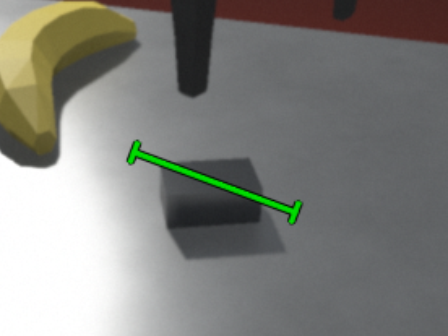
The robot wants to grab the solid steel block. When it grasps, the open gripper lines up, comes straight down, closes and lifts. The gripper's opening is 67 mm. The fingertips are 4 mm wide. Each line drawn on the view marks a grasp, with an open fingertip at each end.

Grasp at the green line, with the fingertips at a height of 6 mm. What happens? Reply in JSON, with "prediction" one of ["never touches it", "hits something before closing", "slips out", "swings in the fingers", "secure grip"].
{"prediction": "slips out"}
